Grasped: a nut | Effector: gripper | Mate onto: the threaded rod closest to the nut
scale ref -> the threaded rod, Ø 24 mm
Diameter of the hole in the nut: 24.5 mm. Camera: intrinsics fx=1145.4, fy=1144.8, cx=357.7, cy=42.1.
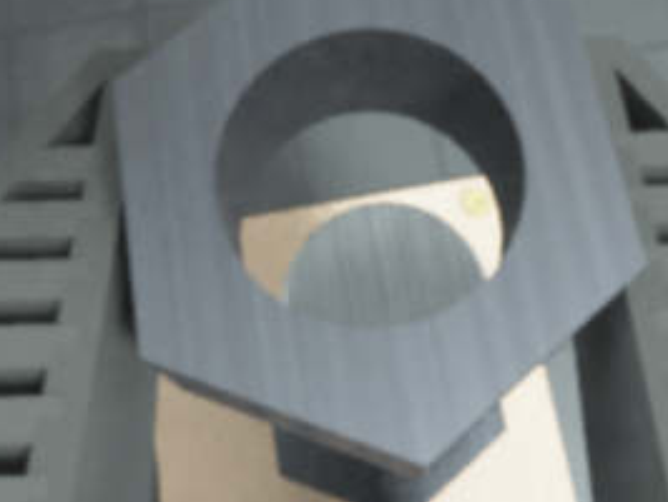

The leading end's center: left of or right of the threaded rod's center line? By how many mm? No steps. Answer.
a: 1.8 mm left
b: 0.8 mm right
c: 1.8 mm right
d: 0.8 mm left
a

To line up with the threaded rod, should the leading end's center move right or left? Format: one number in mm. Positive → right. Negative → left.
1.8

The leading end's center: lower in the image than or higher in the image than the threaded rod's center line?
Higher

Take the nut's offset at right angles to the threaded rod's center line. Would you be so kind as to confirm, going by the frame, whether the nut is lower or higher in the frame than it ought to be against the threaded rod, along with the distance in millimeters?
Higher, 2.7 mm

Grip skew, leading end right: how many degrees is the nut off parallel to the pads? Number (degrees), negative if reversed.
0

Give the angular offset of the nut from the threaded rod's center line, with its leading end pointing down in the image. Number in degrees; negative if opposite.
0

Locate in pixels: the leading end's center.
(370, 233)

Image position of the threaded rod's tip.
(387, 301)

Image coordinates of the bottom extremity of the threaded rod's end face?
(388, 404)

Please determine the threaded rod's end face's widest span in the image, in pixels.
200

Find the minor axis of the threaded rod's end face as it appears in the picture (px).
197

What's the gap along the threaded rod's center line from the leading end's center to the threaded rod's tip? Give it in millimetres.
Hard to tell from nearly end-on: probably 8 to 22 mm. A look from the side would help.

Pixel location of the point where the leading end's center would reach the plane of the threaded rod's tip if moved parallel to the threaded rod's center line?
(370, 277)
